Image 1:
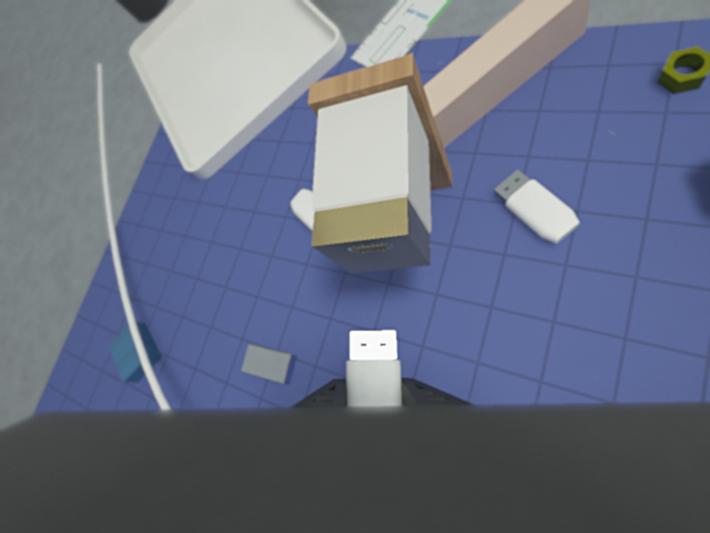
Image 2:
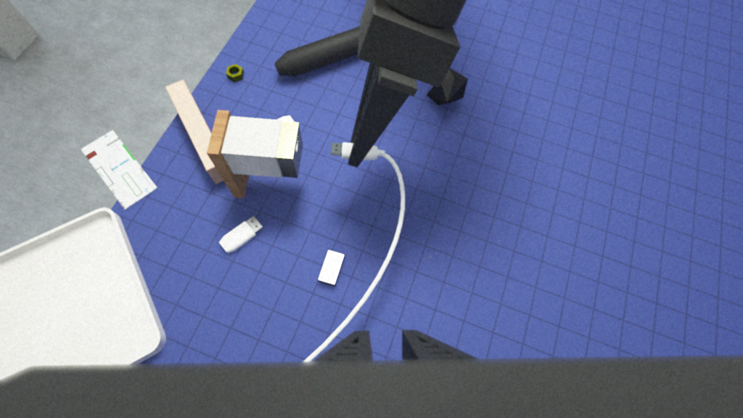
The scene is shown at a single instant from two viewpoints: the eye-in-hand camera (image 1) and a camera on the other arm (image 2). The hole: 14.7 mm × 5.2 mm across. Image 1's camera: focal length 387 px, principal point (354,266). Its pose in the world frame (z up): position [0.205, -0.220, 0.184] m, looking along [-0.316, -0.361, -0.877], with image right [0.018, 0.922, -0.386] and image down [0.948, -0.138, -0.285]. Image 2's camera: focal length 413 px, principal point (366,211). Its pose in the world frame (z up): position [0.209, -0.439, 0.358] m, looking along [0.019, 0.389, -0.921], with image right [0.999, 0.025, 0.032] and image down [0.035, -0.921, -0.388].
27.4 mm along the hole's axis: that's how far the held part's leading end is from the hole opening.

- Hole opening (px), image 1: (370,248)
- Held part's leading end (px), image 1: (372,331)
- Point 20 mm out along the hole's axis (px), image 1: (369,307)
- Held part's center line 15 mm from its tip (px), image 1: (373,380)
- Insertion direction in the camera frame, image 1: [0.03, -0.95, 0.30]
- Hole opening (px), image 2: (297,144)
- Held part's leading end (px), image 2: (331,149)
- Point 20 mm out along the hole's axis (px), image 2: (321,146)
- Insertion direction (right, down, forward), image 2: [-1.00, -0.08, 0.00]
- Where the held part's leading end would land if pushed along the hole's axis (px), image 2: (297,147)
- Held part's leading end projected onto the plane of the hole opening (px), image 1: (373,252)
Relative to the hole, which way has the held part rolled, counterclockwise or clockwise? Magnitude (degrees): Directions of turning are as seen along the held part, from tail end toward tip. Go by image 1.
24 degrees clockwise
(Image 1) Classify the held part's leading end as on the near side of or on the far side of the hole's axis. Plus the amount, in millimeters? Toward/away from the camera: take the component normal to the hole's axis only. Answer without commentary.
3.5 mm to the far side
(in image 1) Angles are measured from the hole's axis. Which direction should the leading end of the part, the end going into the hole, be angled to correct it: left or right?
right
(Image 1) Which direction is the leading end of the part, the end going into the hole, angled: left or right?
left
